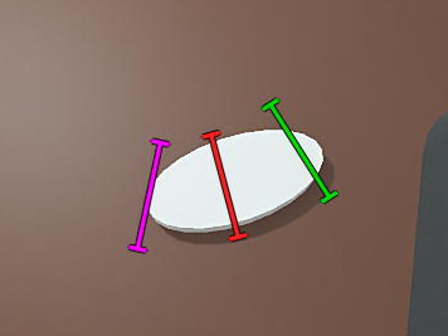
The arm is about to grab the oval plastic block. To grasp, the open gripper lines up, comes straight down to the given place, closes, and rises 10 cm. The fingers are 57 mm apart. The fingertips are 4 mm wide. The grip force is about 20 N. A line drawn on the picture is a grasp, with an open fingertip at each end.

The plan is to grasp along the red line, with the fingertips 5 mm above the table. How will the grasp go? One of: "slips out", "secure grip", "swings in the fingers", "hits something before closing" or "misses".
secure grip
